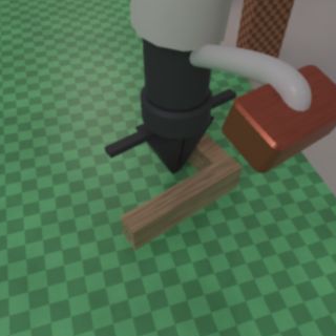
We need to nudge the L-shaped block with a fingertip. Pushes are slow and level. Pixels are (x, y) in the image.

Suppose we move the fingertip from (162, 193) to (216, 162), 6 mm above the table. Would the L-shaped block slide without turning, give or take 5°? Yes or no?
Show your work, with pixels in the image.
In the image, it goes mostly right.
The center of mass is at (187, 173). Projected to the push's height, it's at (186, 179).
The push's line passes through the center of mass.
Pushing right, through the center of mass, slides it with almost no turn.
Answer: Yes
